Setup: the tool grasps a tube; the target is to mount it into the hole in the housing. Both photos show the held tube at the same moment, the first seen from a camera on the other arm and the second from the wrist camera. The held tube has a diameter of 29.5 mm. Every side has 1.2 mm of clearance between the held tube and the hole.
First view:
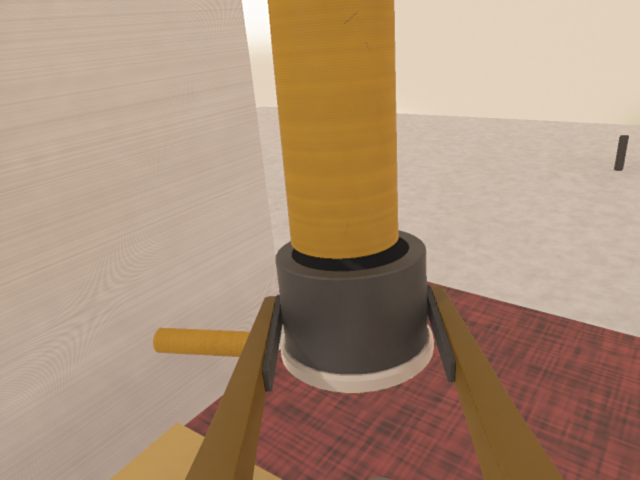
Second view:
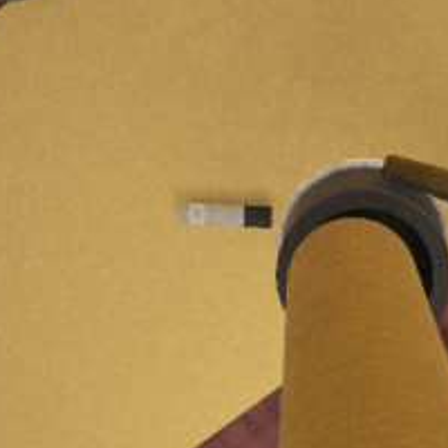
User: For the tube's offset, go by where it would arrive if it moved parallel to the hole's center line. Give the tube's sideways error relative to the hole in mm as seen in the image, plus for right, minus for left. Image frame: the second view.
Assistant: -2.7 mm
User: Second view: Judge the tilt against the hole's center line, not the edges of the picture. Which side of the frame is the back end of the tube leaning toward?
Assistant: Right
